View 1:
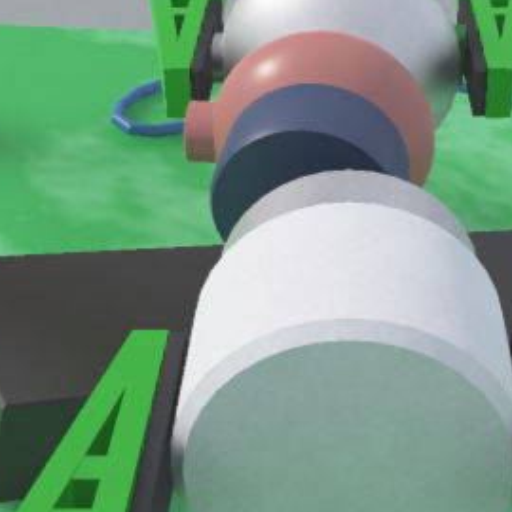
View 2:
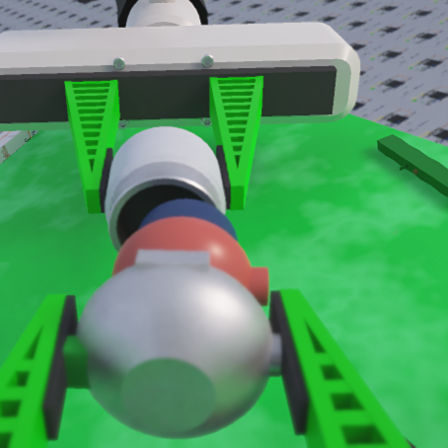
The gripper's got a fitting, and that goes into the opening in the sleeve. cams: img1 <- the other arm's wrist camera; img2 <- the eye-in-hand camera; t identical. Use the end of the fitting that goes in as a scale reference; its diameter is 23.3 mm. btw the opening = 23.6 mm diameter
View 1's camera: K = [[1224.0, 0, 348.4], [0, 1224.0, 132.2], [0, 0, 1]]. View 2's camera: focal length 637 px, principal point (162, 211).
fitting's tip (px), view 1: (305, 212)
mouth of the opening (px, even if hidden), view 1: (348, 283)
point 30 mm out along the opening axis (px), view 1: (348, 156)
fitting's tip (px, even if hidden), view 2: (187, 242)
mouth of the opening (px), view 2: (165, 228)
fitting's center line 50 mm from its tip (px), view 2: (168, 391)
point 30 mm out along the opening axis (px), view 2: (166, 301)
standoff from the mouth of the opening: 11.0 mm
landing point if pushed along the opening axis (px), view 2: (185, 219)
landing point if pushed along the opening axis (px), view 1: (302, 263)
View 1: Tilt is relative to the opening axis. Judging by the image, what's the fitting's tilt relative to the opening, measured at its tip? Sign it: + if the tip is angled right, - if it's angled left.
-5°
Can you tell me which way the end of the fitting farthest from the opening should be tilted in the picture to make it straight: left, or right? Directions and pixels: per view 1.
Left
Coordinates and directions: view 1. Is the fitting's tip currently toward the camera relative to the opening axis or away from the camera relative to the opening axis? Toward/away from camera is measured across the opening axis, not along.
toward
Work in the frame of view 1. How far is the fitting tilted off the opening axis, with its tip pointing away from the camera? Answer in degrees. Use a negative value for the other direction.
3
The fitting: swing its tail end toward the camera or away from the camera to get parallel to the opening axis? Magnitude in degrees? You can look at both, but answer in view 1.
away, 3 degrees
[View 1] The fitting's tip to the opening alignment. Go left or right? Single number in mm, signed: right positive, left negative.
5.1
